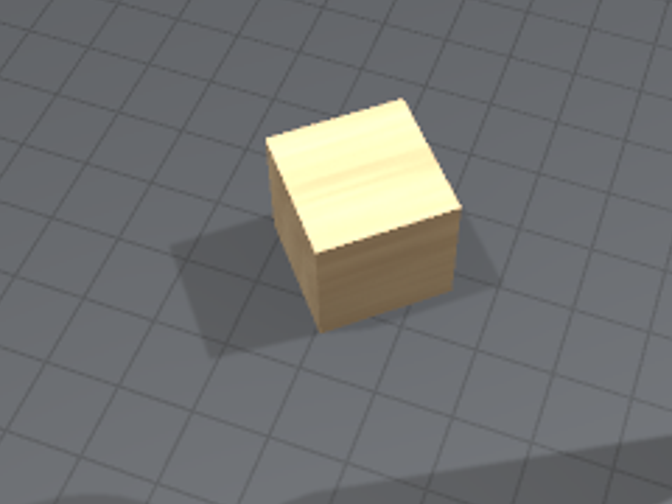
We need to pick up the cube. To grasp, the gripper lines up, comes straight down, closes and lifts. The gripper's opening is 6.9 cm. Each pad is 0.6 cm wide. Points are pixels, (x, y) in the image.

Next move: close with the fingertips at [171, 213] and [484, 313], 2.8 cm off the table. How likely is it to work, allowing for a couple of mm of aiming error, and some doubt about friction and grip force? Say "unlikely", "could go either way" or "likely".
unlikely
